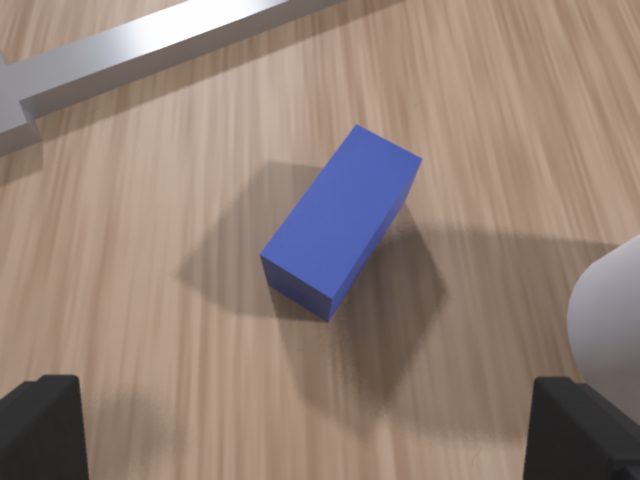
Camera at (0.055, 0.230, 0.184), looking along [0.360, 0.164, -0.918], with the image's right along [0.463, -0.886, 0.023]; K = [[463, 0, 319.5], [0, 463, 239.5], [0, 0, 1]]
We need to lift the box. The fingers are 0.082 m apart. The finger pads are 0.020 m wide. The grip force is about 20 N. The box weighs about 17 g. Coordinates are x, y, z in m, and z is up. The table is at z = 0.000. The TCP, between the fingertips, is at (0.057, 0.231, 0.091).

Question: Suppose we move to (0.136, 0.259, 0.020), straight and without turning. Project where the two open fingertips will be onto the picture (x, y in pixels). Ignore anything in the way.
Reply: (236, 205) and (442, 207)

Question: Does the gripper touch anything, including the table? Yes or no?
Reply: No

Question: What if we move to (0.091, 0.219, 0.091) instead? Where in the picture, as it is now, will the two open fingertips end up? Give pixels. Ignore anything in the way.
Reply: (235, 299) and (626, 301)

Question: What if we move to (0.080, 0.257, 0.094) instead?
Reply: (47, 254) and (445, 258)

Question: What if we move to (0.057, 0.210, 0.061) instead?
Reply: (211, 475) and (554, 475)

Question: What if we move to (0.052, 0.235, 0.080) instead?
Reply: (74, 440) and (476, 441)

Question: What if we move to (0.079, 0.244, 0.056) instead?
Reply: (153, 330) and (450, 332)

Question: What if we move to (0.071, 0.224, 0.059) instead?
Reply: (198, 391) and (516, 392)
